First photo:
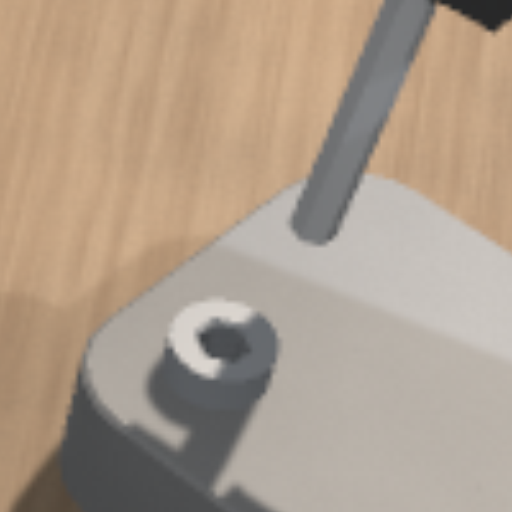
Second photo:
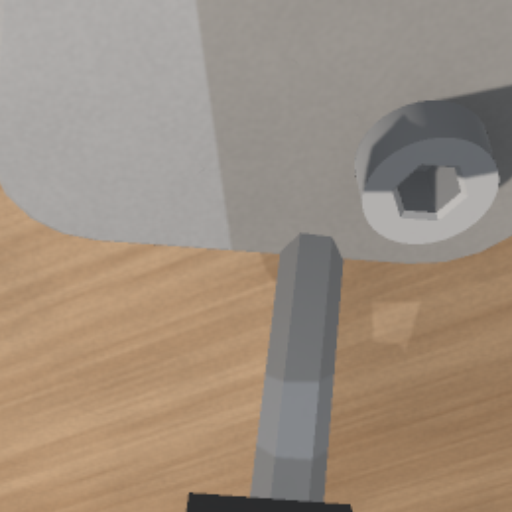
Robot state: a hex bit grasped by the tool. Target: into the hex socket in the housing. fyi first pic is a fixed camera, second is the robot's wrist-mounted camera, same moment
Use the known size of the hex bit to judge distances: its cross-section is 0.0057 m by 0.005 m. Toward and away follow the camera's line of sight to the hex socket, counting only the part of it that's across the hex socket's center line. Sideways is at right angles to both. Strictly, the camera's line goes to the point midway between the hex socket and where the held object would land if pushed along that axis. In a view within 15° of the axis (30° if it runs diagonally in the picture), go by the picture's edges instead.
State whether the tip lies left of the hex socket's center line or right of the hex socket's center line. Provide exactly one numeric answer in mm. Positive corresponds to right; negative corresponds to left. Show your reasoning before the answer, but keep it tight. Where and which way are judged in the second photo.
Tip at x=312, y=253, hex socket at x=430, y=192
Gap along the axis ≈ 10.0 mm
Pushed straight in, it lands at x=300, y=181
Its miss has a component of 125.1 px left
Scale that way ≈ 10.8 px/mm
Offset = 125.1 / 10.8 = 11.6 mm
Answer: -11.6
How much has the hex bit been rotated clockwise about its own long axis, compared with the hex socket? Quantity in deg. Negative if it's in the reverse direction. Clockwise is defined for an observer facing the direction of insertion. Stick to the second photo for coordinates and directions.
-5
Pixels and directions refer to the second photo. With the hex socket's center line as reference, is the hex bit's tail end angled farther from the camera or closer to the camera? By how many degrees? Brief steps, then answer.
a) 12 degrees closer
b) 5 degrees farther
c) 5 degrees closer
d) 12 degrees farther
Tip at x=312, y=253
20 mm back along its center line: x=295, y=413
If it were straight, that would be at x=339, y=419
The difference has a component of 12.5 px closer to the camera
At about 7.95 px/mm, that's 12.5 / 7.95 = 1.6 mm
Its tail end leans asin(1.6 / 20) = 5° that way, so its tip points farther from the camera
Answer: c
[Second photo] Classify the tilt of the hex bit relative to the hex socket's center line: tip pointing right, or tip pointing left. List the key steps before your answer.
Tip at x=312, y=253
20 mm back along its center line: x=295, y=413
If it were straight, that would be at x=339, y=419
The difference has a component of 41.0 px left
At about 12.37 px/mm, that's 41.0 / 12.37 = 3.3 mm
Its tail end leans asin(3.3 / 20) = 9° that way, so its tip points right
Answer: Right
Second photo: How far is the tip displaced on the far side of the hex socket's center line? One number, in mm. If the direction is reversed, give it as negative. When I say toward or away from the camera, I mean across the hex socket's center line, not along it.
-5.4
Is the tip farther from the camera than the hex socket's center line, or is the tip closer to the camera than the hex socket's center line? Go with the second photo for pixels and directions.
Closer
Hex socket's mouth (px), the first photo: x=224, y=340
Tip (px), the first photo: x=311, y=232
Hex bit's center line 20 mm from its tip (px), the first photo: x=368, y=101
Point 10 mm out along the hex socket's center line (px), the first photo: x=240, y=285
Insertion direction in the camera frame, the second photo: [-0.01, -0.80, 0.60]
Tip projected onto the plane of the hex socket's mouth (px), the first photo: x=294, y=288
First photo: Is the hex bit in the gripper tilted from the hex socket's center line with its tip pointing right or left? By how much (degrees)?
5 degrees left
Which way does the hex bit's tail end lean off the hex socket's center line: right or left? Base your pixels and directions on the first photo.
Right
